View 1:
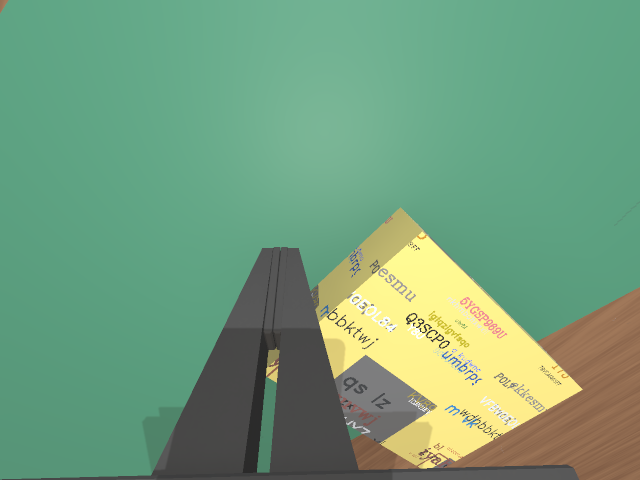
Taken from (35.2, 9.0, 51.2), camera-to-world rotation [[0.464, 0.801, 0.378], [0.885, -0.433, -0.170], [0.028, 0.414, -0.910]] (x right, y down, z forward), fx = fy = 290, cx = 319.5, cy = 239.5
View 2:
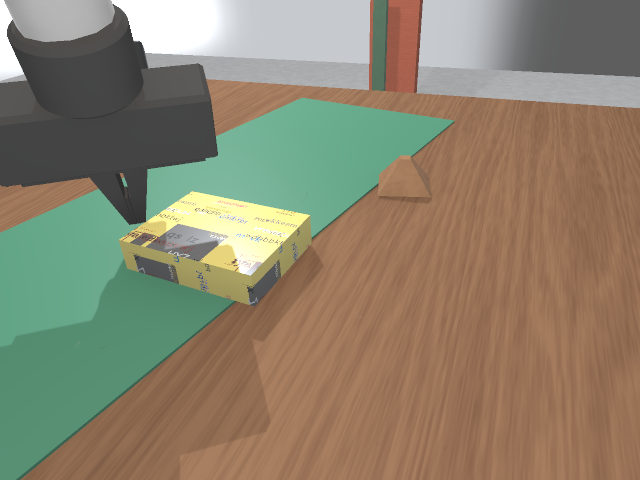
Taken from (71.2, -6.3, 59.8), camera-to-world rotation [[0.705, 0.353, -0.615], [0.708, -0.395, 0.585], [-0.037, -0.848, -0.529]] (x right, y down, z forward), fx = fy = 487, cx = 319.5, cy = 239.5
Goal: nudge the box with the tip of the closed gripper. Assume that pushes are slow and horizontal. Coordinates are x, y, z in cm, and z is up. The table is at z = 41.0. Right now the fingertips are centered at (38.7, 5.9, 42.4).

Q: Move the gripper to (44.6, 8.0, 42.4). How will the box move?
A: It slides along with almost no turn.

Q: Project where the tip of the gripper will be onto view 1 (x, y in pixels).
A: (401, 348)

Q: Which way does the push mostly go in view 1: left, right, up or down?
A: right

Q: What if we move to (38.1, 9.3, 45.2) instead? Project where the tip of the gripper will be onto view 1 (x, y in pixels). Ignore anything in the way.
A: (383, 227)

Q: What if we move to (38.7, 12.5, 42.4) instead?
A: (469, 165)

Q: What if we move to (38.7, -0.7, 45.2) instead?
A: (76, 397)

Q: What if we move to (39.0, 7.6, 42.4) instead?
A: (330, 241)
